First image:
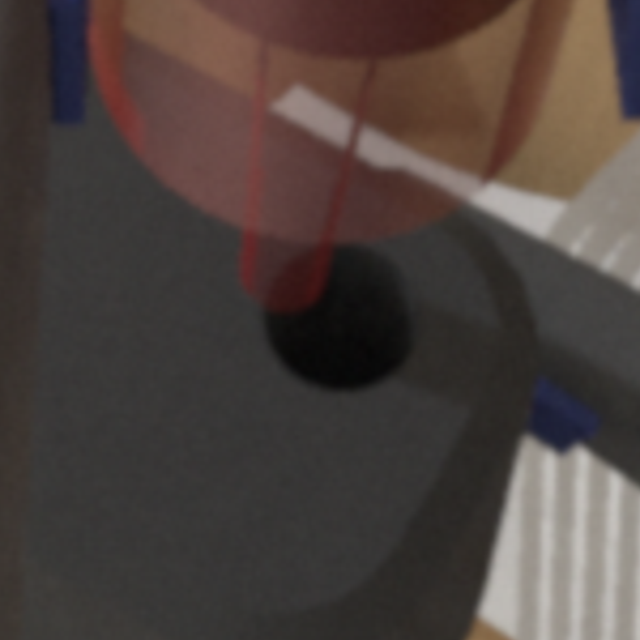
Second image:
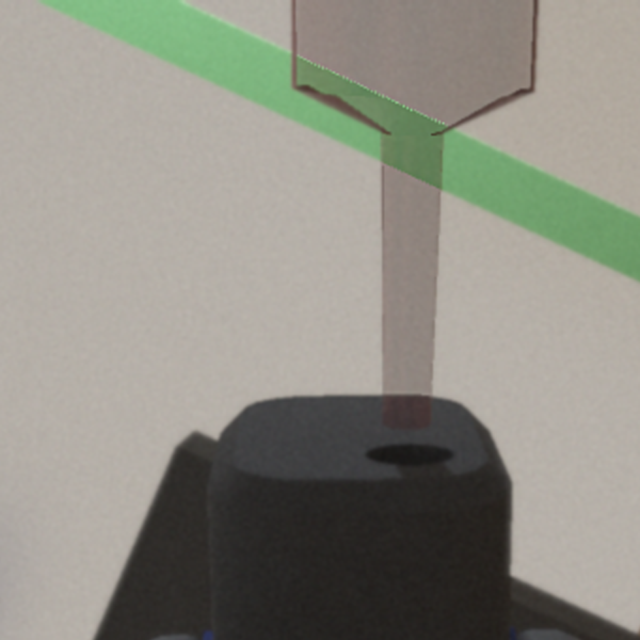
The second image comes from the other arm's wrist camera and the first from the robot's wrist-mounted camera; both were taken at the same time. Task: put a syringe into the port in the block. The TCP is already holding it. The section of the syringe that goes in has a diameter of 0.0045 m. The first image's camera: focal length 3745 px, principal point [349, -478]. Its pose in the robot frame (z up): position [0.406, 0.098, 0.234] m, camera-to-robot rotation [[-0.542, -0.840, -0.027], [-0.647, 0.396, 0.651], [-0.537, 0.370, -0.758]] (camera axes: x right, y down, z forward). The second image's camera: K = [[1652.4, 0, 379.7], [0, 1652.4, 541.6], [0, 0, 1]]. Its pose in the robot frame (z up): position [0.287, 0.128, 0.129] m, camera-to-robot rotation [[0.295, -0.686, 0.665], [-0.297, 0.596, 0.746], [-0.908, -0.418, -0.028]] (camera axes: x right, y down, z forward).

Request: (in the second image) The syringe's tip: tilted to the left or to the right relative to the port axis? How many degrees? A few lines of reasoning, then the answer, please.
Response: Tip at [406, 423]
20 mm back along its center line: [411, 153]
If it were straight, that would be at [407, 152]
The difference has a component of 4.5 px to the right
At about 13.93 px/mm, that's 4.5 / 13.93 = 0.3 mm
Its back end leans asin(0.3 / 20) = 1° that way, so its tip points to the left
=> left, 1°
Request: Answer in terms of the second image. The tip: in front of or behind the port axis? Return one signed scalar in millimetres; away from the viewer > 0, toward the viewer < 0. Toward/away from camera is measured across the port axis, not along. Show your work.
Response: The second image: tip at [406, 423], port at [409, 454]
The first image: tip at [282, 271], port at [341, 316]
Let g be the gap along the axis, d the offset away from the second image's camera, and s the offset to the right in the second image
s ≈ -0.2 mm
In the second image it looks 2.3 mm out along the axis: 0.97 g + 0.25 d = 2.3
In the first image it looks -2.7 mm across the axis (right is positive): -0.9 d + 0.44 s = -2.7
Solving: g = 1.6 mm, d = 2.9 mm
=> 2.9
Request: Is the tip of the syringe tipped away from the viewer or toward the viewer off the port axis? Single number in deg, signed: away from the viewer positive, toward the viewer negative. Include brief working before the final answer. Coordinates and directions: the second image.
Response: If it were straight, the syringe would be seen about 77° from end-on
It's seen about 75° from end-on
Its back end leans 77 - 75 = 2° toward the viewer, so its tip points away from the viewer
=> 2
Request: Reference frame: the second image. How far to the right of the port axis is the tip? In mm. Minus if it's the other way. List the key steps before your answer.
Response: Tip at [406, 423], port at [409, 454]
Gap along the axis ≈ 1.6 mm
Pushed straight in, it lands at [406, 445]
Its miss has a component of 3.0 px to the left
Scale that way ≈ 13.33 px/mm
Offset = 3.0 / 13.33 = 0.2 mm
=> -0.2
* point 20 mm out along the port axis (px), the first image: [363, 123]
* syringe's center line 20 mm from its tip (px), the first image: [315, 72]
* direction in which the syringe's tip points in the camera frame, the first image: [-0.08, 0.54, 0.84]
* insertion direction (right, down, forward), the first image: [-0.04, 0.55, 0.84]
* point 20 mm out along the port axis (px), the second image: [410, 179]
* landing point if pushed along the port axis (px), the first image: [281, 285]
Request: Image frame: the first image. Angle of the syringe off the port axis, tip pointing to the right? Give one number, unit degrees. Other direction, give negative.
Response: -2
